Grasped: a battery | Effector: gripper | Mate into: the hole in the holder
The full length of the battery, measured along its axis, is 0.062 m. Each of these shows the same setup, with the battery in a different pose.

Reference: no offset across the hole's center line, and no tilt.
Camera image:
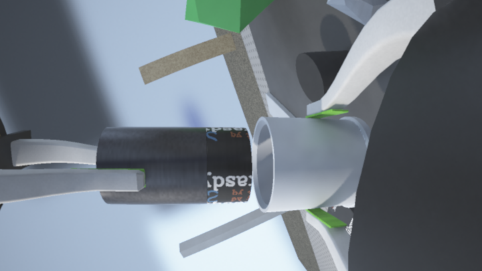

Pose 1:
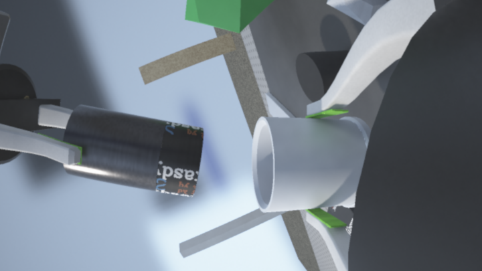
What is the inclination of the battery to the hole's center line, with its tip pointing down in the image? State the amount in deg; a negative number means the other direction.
10

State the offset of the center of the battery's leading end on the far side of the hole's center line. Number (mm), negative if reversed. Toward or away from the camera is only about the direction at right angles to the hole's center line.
12.3
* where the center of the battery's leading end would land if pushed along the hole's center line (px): (255, 161)

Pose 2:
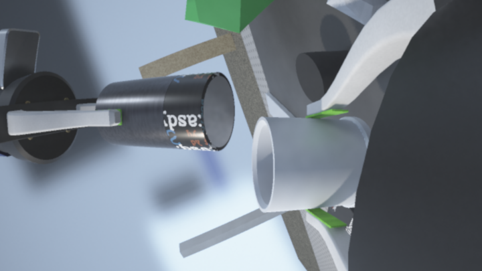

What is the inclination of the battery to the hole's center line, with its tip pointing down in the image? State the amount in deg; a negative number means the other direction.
2

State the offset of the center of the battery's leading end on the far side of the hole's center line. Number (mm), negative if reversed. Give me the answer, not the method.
-4.6
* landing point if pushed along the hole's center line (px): (263, 112)

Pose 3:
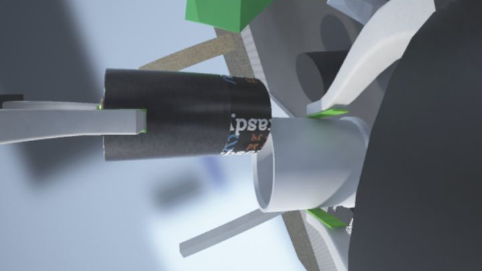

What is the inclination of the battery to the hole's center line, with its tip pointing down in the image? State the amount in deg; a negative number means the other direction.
-2

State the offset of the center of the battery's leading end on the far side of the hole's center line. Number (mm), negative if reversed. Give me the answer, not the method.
-2.5
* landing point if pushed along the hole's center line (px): (262, 115)
